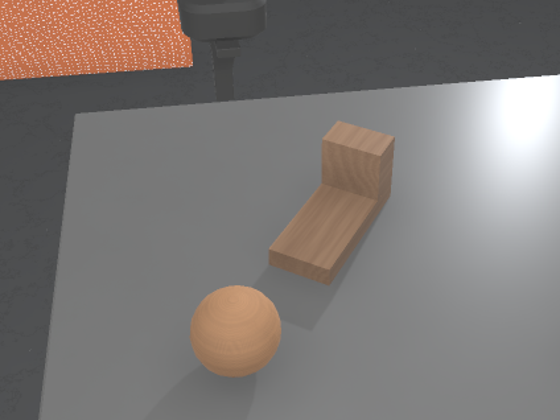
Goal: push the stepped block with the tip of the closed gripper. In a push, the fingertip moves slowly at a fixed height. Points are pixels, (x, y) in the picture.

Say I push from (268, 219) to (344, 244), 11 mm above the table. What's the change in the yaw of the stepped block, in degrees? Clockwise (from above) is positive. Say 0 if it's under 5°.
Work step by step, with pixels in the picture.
In the picture, it goes mostly right.
The center of mass is at (343, 195). Projected to the push's height, it's at (343, 204).
The push's line passes below the center of mass.
Pushing right, below the center of mass, turns it counterclockwise.
Answer: -42
